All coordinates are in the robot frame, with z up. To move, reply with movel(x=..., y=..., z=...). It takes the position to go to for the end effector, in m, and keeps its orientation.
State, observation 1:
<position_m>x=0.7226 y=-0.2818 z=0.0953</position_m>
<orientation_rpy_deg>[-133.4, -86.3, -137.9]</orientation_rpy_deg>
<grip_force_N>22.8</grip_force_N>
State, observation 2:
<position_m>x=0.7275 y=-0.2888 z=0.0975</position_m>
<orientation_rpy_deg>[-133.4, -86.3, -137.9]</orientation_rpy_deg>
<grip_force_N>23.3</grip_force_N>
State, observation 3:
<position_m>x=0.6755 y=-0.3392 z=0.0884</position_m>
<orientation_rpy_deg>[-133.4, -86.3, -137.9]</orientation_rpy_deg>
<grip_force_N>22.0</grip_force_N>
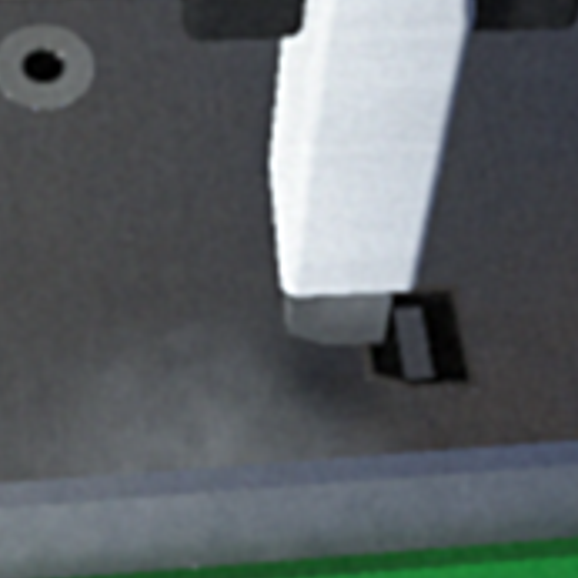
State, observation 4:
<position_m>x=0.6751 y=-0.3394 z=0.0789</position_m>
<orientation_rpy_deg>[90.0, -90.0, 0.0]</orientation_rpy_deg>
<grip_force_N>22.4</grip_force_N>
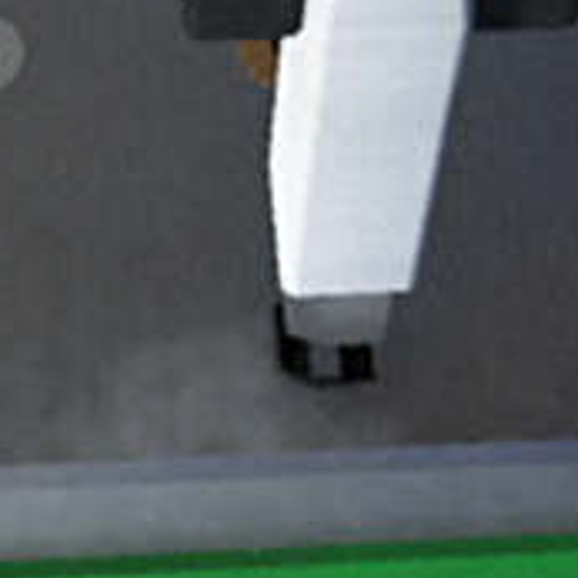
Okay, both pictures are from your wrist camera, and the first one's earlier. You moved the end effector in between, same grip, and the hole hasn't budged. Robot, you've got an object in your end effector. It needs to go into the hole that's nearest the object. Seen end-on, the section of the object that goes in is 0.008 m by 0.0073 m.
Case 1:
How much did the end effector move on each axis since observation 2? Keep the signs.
x=-0.0524 y=-0.0506 z=-0.0186

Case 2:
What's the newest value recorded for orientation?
[90.0, -90.0, 0.0]
